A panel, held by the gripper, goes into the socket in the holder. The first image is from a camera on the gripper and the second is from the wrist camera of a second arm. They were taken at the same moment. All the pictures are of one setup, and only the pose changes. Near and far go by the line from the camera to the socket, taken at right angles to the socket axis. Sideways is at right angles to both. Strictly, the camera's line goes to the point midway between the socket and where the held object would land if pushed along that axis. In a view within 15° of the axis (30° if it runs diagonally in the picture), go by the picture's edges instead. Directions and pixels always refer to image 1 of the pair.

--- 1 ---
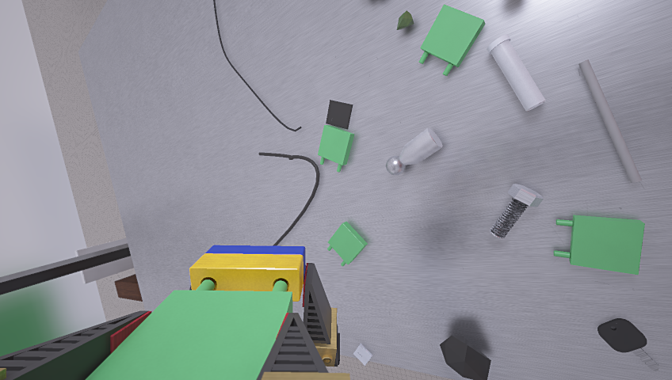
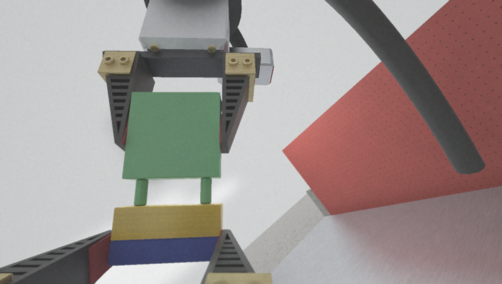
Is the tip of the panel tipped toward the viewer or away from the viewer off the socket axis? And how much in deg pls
0°
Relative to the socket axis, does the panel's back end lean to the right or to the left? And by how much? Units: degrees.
0°
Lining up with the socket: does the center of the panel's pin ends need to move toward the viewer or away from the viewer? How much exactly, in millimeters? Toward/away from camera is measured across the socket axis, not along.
0.0 mm
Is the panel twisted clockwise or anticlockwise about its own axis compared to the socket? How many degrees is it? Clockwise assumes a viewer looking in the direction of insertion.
0°
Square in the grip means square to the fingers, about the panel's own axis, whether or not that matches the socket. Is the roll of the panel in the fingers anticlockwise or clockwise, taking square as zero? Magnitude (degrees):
0°
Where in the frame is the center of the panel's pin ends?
[244, 285]
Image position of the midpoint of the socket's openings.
[245, 285]
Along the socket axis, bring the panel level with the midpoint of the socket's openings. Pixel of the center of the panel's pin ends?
[245, 285]

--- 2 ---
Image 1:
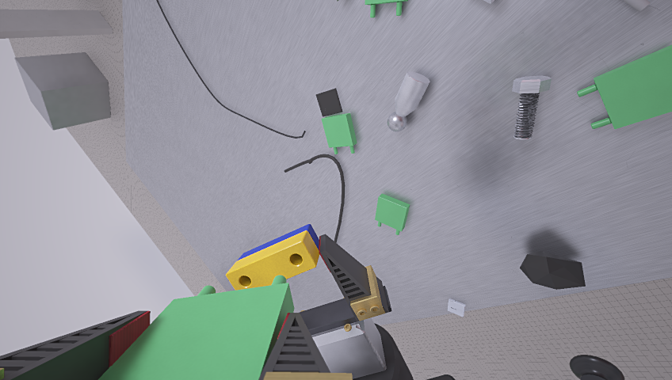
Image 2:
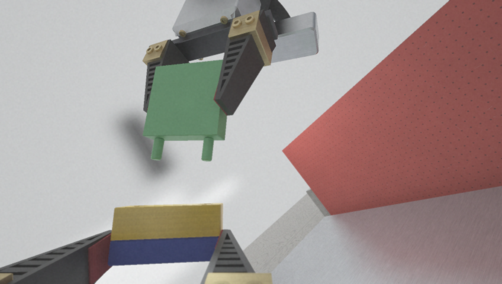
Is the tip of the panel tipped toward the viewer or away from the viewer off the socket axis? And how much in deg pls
Away, 4°
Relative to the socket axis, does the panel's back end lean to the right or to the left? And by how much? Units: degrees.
Right, 2°
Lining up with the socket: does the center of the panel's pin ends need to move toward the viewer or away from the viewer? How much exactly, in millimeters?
Away, 4.3 mm
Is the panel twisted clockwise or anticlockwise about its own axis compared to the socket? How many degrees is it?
Clockwise, 17°
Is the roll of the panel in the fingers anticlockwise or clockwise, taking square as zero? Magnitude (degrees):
Anticlockwise, 10°
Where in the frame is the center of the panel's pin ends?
[244, 285]
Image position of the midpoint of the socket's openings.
[269, 270]
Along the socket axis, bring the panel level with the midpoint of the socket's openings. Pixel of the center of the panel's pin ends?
[262, 258]
